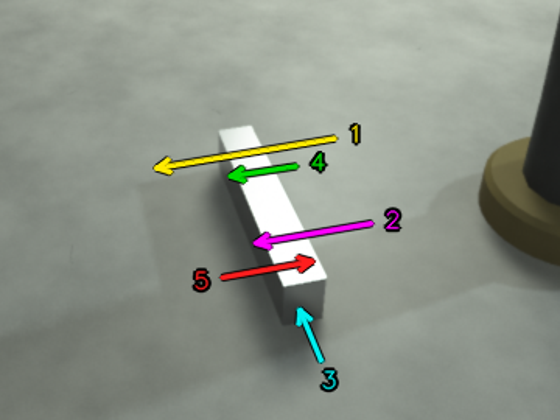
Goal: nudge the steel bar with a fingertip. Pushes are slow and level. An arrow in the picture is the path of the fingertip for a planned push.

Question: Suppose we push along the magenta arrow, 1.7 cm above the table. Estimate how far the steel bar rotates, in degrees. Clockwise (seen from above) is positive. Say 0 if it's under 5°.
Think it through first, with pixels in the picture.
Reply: The push goes from [371, 223] to [256, 243].
In the picture, it goes mostly left.
The center of mass is at [264, 214]. Projected to the push's height, it's at [265, 206].
The push's line passes below the center of mass.
Pushing left, below the center of mass, turns it clockwise.
Answer: 25
